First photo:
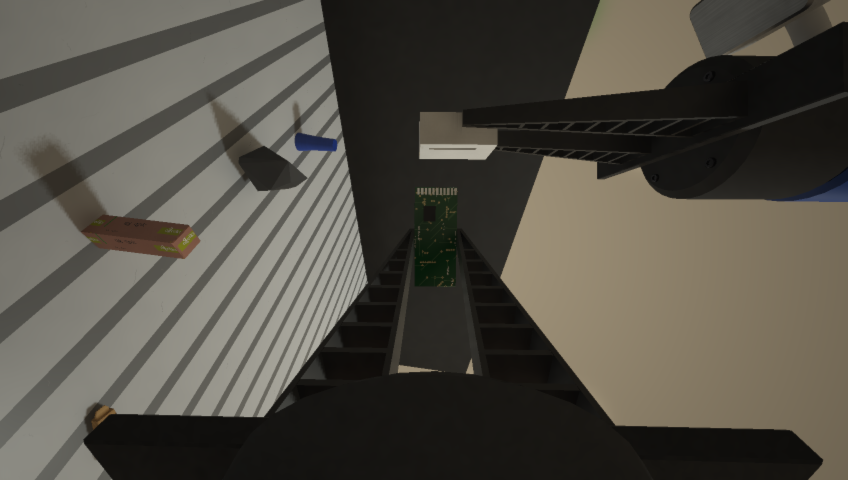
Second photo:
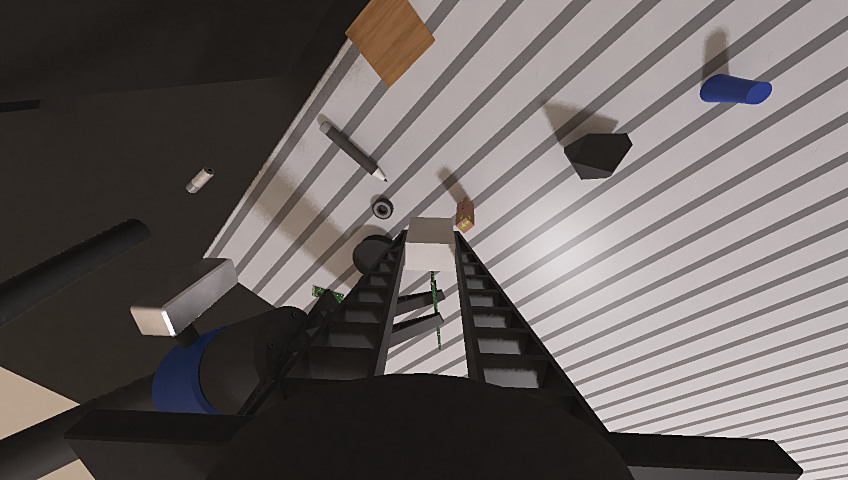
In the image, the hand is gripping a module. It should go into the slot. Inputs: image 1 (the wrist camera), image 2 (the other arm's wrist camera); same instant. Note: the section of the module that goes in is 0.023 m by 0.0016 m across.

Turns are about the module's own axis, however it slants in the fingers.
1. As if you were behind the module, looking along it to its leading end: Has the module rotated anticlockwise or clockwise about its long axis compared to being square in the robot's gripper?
Clockwise
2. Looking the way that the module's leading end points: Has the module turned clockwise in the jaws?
Yes
